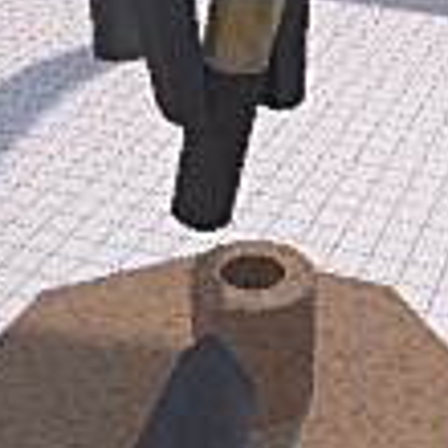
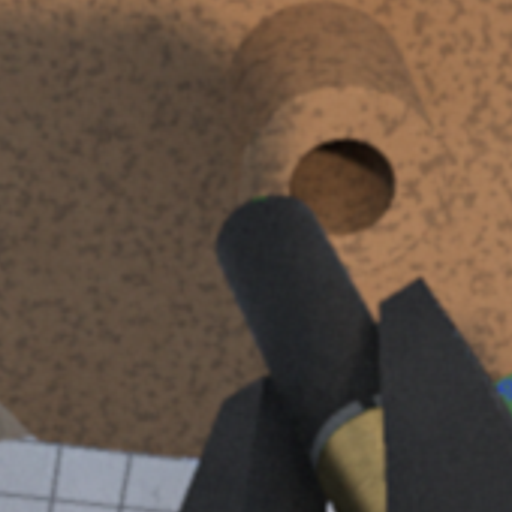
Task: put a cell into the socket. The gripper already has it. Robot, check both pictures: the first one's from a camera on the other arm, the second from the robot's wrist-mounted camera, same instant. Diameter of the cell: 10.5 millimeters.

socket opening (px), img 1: x=252, y=271
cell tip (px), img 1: x=201, y=213
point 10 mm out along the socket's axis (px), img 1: x=252, y=221
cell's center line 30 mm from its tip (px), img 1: x=233, y=58
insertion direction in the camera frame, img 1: [-0.05, 0.82, 0.56]
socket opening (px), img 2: x=342, y=187
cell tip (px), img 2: x=266, y=238
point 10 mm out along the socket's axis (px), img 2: x=354, y=232
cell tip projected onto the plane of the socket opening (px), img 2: x=259, y=189
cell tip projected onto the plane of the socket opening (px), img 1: x=203, y=267
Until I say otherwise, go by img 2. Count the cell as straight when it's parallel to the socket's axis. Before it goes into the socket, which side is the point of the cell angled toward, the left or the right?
It's angled toward the left.
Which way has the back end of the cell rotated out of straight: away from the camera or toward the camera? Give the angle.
Away from the camera, 9°
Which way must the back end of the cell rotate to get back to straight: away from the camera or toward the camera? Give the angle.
Toward the camera, 9°
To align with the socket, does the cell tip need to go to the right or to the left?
right
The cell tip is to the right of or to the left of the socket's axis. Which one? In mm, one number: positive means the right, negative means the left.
-8.5
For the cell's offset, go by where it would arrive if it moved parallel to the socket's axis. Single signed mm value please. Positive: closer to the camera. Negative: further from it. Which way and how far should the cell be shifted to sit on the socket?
-1.7
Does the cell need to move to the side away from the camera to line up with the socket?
Yes
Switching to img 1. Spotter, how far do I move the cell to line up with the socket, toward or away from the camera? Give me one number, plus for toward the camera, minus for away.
+1.9 mm
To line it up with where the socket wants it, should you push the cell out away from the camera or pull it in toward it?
Pull in
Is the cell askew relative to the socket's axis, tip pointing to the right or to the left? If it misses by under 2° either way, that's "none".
left
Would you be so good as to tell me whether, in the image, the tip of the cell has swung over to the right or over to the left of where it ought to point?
It has swung 11° over to the left.
